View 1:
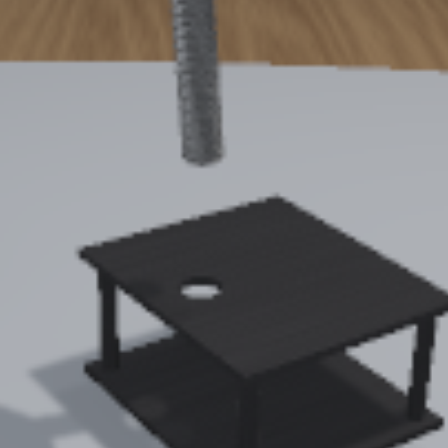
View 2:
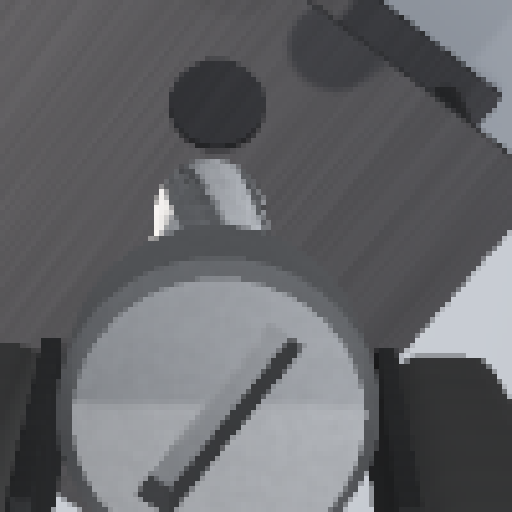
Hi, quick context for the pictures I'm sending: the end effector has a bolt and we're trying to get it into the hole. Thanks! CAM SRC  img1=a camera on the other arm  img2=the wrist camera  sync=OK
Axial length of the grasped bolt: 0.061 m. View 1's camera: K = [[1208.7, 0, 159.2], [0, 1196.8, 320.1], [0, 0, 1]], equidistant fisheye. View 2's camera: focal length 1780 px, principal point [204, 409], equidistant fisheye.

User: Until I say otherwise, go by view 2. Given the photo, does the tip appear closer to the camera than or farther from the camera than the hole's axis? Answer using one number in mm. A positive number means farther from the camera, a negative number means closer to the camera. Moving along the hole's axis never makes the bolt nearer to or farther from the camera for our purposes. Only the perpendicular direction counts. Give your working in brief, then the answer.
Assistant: View 2: tip at [209, 209], hole at [217, 105]
View 1: tip at [203, 156], hole at [200, 286]
Let g be the gap along the axis, d the offset away from view 2's camera, and s the offset to the right in view 2
s ≈ -0.4 mm
In view 2 it looks 9.5 mm out along the axis: 0.28 g + 0.96 d = 9.5
In view 1 it looks 30.7 mm out along the axis: 0.88 g + 0.44 d + 0.17 s = 30.7
Solving: g = 35.1 mm, d = -0.4 mm
Answer: -0.4
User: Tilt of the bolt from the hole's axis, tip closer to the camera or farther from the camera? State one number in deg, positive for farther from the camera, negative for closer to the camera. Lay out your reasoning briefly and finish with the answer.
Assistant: If it were straight, the bolt would be seen about 20° from end-on
It's seen about 12° from end-on
Its tail end leans 20 - 12 = 8° closer to the camera, so its tip points farther from the camera
Answer: +8
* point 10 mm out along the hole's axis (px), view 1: [201, 250]
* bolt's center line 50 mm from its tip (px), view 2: [216, 366]
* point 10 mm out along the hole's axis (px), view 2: [216, 132]
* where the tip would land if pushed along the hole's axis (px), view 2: [213, 100]
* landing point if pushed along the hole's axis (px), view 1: [201, 287]
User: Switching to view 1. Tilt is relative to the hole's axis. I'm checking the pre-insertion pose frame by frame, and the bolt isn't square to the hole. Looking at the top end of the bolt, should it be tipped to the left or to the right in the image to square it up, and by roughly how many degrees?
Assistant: To the right, about 4°
